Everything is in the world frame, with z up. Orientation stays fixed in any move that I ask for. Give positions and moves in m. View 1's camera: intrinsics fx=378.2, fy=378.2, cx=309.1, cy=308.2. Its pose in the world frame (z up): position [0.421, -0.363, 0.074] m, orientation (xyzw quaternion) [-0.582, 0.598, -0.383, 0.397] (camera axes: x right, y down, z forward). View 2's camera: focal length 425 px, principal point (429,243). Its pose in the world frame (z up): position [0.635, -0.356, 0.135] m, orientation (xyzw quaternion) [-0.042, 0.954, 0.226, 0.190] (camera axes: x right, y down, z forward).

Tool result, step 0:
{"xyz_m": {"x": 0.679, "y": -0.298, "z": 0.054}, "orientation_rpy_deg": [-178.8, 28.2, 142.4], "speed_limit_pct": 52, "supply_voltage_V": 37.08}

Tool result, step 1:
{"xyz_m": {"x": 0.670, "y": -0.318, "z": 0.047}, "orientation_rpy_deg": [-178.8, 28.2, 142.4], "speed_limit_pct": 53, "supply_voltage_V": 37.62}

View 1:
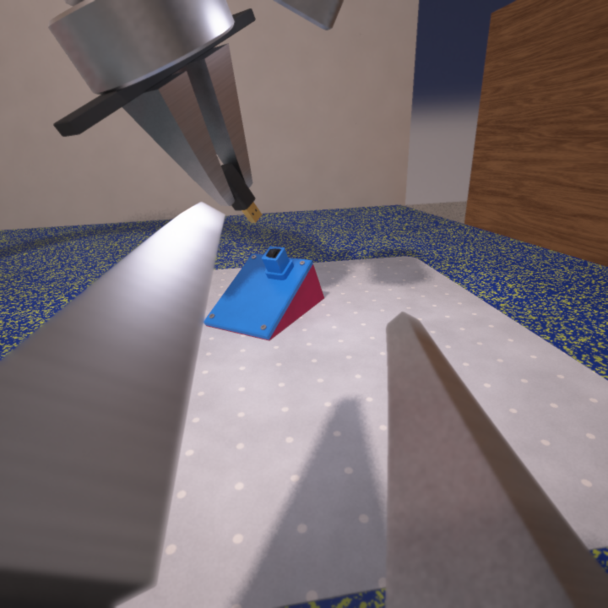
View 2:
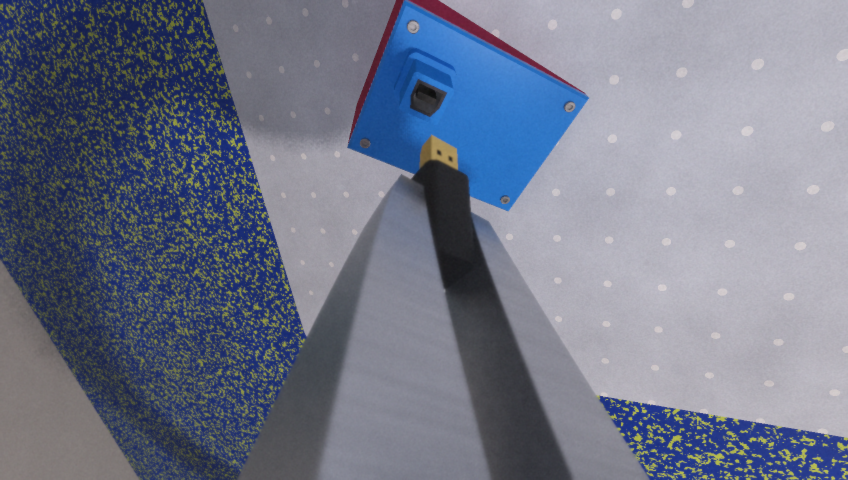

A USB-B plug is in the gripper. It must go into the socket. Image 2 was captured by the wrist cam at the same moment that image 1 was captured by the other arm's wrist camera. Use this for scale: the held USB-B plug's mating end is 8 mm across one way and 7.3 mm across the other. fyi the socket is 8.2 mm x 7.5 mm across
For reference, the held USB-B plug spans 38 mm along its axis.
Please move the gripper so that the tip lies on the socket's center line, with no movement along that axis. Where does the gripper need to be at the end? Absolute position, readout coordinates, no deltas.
{"x": 0.671, "y": -0.320, "z": 0.048}

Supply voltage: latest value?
37.62 V

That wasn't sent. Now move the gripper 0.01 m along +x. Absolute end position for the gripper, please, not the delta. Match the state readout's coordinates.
{"x": 0.680, "y": -0.318, "z": 0.047}

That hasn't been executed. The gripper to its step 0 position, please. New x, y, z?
{"x": 0.679, "y": -0.298, "z": 0.054}
